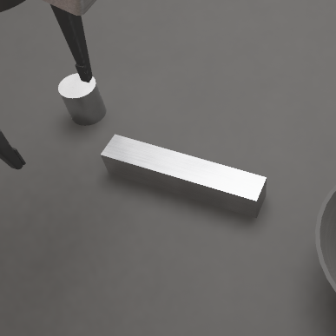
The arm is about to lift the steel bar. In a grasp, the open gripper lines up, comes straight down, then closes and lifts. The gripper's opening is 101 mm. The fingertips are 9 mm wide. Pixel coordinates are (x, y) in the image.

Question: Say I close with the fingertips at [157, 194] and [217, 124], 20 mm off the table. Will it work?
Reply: Yes
